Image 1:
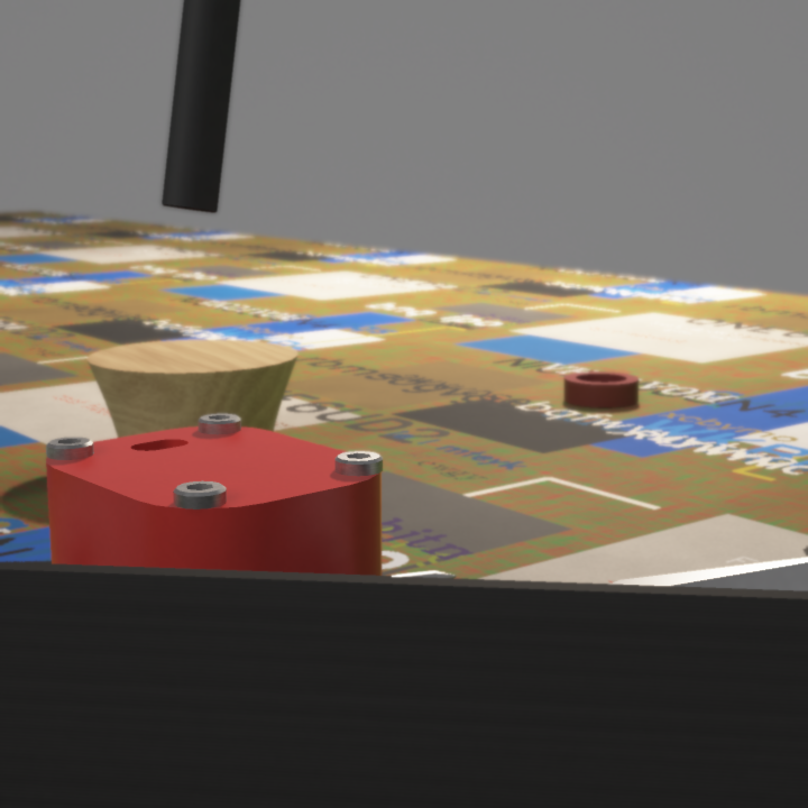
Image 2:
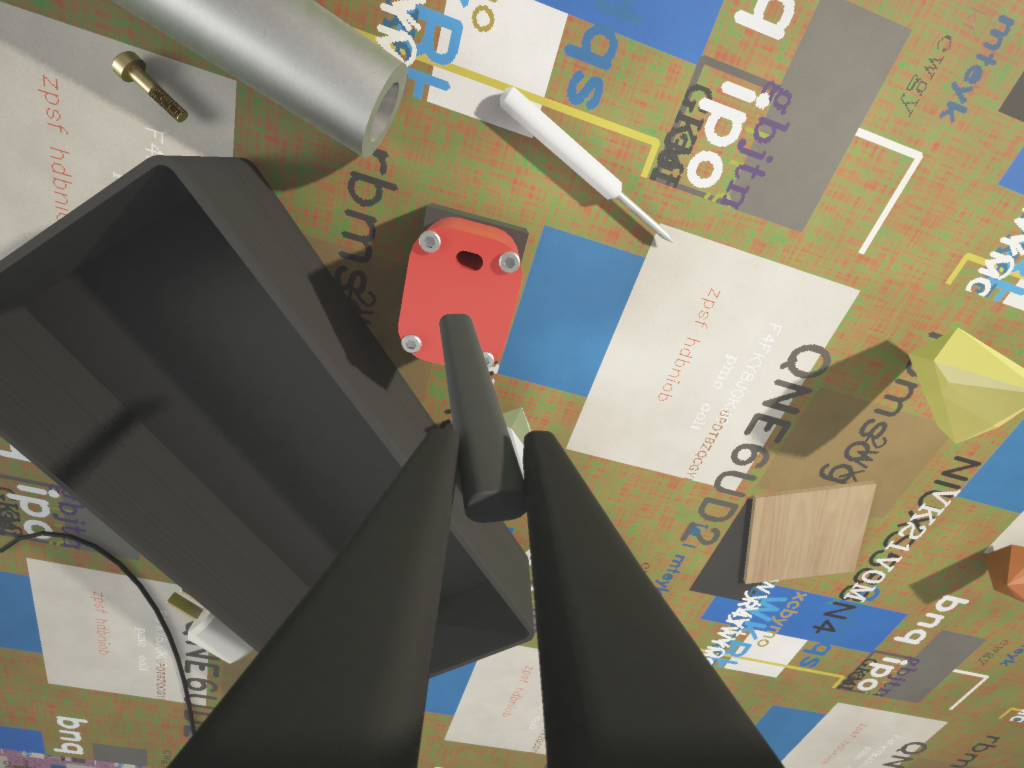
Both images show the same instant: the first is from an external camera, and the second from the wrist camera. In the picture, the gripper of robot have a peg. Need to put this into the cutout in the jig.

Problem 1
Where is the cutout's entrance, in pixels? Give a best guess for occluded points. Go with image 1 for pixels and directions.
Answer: [159, 444]

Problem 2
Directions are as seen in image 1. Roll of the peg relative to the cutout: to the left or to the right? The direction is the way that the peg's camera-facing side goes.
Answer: right

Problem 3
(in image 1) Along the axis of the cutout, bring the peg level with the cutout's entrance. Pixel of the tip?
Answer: [197, 455]

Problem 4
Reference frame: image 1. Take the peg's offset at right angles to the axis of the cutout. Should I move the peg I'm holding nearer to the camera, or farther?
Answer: I should move it farther.

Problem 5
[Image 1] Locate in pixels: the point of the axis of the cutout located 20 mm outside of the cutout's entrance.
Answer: [154, 310]

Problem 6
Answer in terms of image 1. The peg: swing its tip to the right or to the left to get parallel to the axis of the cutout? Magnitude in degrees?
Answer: right, 8.2 degrees

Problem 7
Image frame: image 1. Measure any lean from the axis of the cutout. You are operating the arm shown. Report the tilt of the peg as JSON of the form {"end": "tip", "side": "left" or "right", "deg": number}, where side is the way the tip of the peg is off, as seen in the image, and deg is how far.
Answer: {"end": "tip", "side": "left", "deg": 8.2}

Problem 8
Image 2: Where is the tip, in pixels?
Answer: [455, 323]

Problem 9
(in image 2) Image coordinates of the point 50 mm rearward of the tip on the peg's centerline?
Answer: [480, 428]

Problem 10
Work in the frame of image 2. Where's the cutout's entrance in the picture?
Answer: [469, 260]

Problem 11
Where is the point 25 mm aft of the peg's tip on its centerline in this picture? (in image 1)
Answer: [209, 26]

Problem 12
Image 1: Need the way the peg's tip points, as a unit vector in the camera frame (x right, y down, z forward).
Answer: [-0.12, 0.99, 0.09]

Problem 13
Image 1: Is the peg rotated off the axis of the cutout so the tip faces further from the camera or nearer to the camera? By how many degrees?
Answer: nearer, 4.7 degrees

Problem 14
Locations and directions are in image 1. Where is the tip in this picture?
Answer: [189, 209]

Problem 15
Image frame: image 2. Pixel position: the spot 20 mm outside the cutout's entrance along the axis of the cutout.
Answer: [465, 274]

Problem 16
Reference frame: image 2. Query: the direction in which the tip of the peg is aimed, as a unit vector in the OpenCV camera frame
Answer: [-0.18, -0.46, 0.87]

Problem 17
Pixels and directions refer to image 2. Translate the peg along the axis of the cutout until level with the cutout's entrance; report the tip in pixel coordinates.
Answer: [464, 290]

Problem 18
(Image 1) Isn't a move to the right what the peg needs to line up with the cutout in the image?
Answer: No

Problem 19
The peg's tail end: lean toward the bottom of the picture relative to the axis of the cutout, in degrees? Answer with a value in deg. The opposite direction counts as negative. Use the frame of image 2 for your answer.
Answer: 2.6

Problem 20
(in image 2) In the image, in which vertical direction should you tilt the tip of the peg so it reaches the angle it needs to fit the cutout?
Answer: Down
